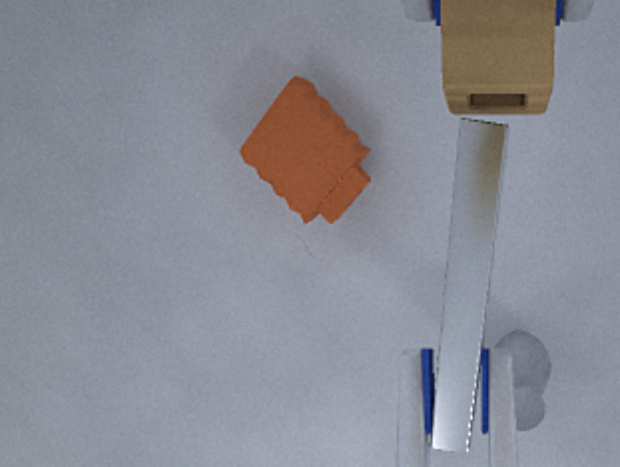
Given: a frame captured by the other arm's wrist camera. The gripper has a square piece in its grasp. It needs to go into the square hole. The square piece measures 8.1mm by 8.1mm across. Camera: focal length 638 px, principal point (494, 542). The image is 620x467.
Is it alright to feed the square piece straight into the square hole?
No. Swing the square piece's rear end 8 deg right and 8 deg closer to the camera, pivoting on its leading end. Twist it 3 deg clockwise, as seen from its rear end. Shift the square piece 2.0 mm right. Then guide it straight in.
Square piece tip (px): (486, 123)
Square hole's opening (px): (497, 102)
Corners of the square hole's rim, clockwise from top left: (468, 94), (526, 94), (524, 109), (470, 109)
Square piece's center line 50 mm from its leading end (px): (454, 410)
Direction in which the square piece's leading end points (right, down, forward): [0.14, -0.86, -0.49]
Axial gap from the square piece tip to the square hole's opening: 3.0 mm
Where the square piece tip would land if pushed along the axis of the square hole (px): (485, 102)
